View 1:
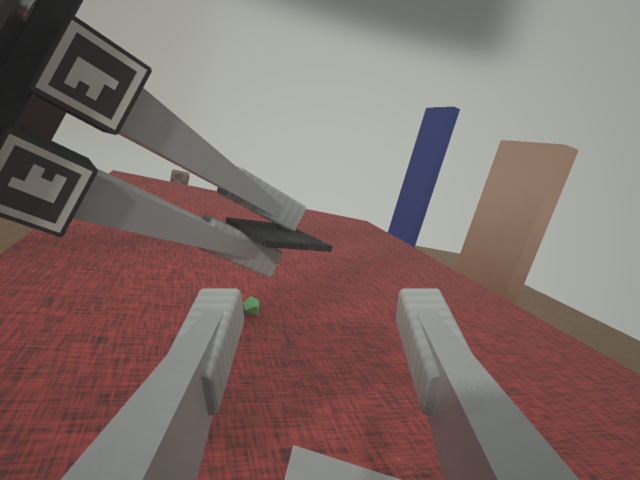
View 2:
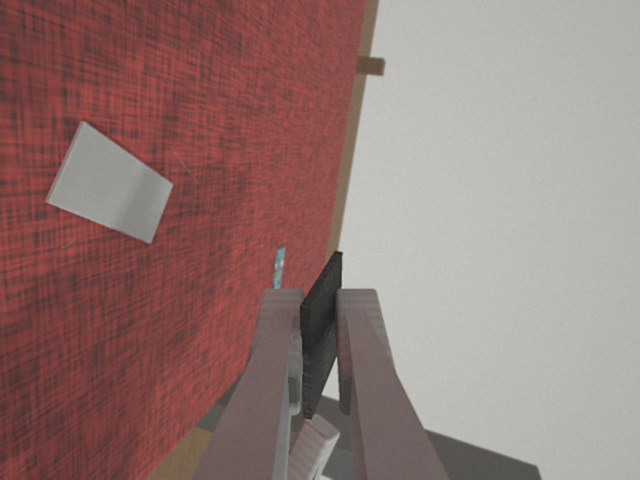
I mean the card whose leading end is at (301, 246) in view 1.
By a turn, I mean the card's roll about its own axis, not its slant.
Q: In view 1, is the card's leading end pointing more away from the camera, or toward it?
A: Toward
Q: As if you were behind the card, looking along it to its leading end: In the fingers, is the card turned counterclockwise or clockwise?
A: Clockwise
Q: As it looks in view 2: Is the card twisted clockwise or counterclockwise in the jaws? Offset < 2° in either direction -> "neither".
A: Clockwise
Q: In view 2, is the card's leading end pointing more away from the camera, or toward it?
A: Away
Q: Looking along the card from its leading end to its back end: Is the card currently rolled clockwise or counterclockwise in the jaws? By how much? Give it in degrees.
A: 18° counterclockwise
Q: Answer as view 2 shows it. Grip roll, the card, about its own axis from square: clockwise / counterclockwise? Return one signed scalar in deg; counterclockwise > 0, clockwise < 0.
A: -18
